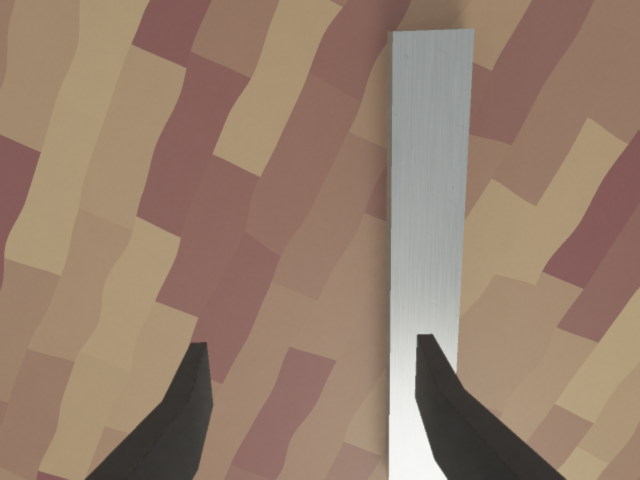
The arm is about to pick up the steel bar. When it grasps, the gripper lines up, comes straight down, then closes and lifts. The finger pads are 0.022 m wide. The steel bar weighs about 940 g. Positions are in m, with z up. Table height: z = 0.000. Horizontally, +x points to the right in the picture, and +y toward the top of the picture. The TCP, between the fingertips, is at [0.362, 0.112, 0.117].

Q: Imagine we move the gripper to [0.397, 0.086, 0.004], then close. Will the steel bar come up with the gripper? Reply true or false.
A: false

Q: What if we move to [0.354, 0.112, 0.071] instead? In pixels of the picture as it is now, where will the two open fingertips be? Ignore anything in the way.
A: [206, 304] and [370, 298]

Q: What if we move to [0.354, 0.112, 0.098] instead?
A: [191, 342] and [378, 335]
